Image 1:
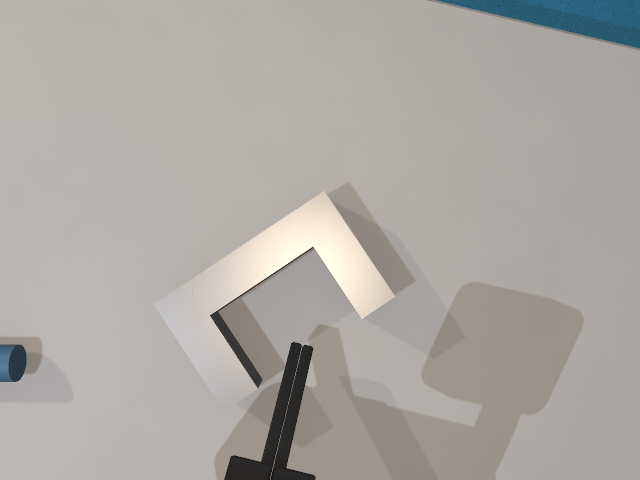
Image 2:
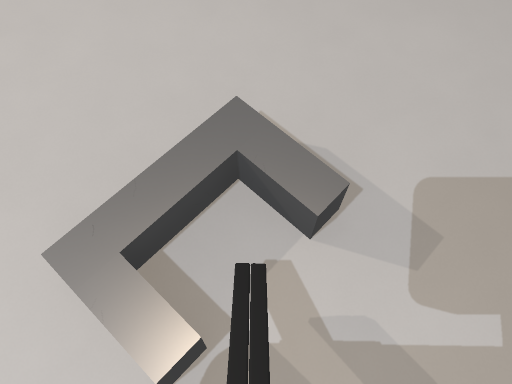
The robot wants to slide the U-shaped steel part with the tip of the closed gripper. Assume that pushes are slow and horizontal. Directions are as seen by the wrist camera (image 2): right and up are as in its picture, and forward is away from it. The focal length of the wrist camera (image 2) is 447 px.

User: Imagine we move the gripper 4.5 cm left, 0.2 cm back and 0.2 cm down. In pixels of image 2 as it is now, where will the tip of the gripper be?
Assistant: (107, 279)

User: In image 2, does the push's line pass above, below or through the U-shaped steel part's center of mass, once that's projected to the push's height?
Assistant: Below it

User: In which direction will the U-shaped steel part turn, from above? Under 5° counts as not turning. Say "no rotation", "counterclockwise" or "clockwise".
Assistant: clockwise
